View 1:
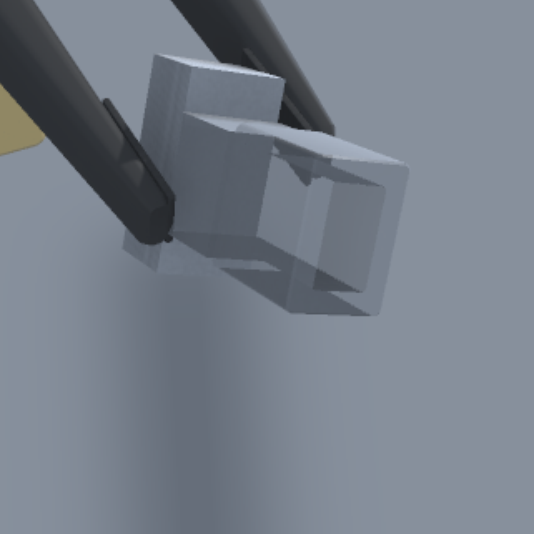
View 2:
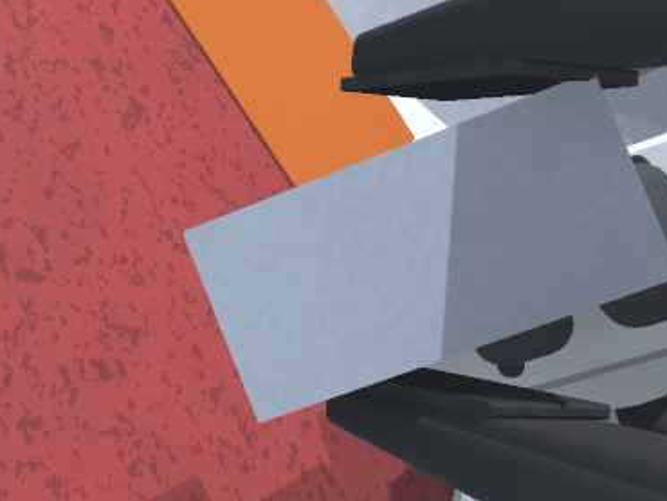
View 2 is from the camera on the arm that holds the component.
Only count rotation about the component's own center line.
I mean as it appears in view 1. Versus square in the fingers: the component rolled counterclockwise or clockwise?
clockwise

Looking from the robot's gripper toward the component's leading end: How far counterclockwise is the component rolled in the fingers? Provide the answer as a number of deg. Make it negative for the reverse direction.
+25.4

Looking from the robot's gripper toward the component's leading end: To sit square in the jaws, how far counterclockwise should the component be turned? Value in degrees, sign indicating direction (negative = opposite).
-25.4

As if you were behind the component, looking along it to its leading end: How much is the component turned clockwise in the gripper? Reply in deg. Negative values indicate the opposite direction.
-25.4
